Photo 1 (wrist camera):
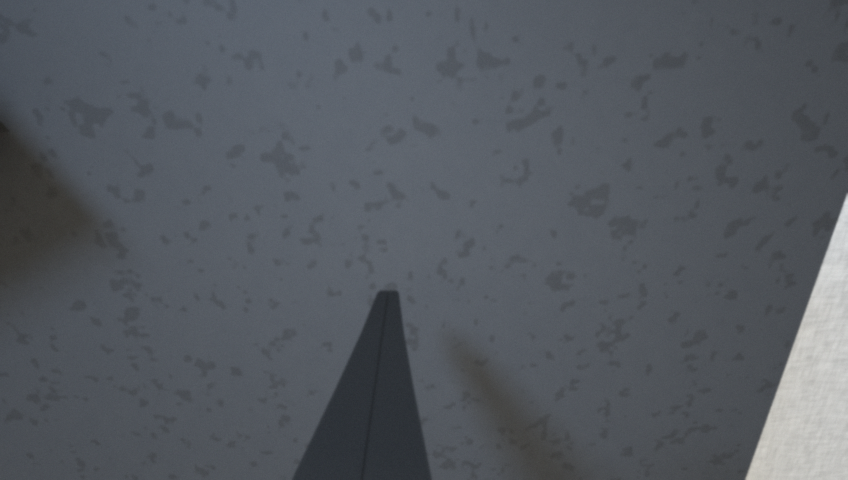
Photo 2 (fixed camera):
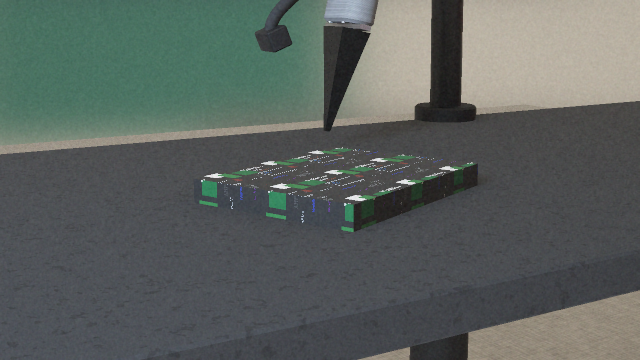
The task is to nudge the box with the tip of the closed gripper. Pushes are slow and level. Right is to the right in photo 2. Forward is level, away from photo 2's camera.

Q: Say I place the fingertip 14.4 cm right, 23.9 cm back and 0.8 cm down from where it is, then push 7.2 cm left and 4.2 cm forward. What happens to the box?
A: It slides, and turns counterclockwise by about 20° (seen from above).
